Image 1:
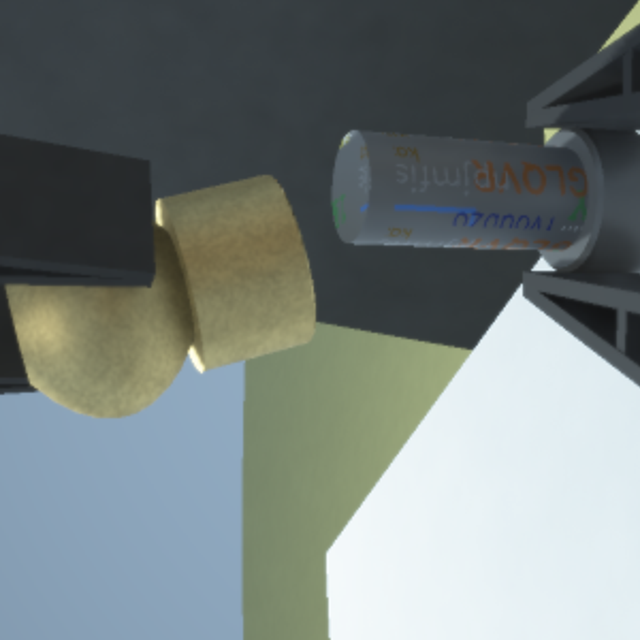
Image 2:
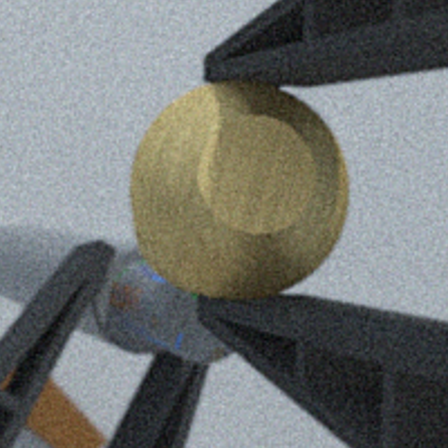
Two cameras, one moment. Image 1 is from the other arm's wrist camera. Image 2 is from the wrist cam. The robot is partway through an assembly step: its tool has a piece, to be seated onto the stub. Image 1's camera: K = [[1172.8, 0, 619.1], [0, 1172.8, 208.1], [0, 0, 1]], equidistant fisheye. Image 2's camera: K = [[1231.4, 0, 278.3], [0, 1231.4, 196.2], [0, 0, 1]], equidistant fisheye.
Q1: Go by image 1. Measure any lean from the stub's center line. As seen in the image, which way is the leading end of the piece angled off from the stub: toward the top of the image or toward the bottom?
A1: top
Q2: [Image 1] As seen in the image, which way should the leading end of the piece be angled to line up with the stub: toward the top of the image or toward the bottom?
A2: bottom
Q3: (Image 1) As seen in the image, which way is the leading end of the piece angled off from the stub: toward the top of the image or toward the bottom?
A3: top
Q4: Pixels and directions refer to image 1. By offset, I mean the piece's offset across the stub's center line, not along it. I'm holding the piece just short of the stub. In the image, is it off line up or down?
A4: down
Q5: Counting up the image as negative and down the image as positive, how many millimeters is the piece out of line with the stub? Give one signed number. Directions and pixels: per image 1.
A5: +8.7 mm
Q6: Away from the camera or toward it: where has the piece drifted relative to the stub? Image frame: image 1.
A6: Away from it
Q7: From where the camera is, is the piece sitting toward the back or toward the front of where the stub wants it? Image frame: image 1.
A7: back
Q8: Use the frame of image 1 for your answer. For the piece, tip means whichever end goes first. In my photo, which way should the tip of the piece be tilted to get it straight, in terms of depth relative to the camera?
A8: Away from the camera
